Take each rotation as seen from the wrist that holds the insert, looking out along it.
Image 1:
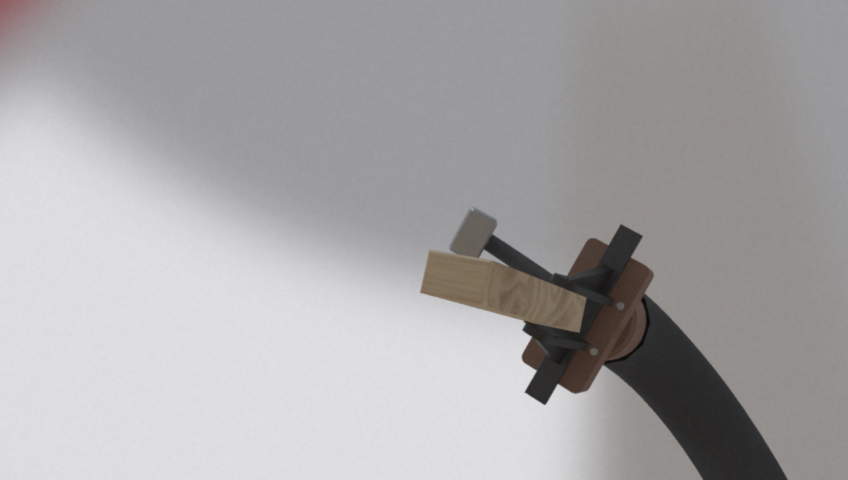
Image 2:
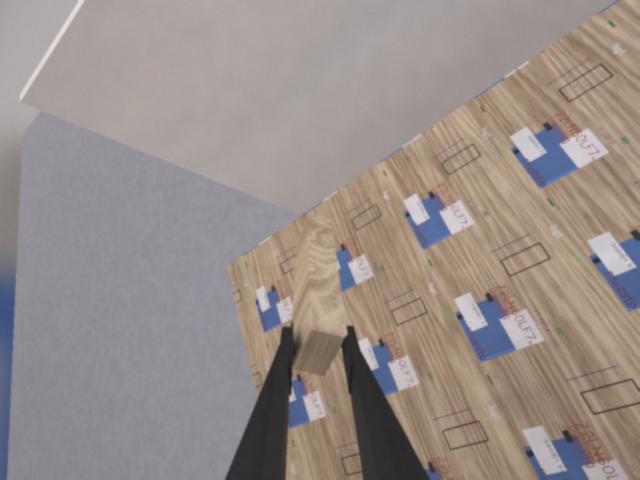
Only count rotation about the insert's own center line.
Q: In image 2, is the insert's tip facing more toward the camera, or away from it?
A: away

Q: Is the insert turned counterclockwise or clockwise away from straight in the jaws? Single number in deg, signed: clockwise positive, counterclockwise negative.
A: 19
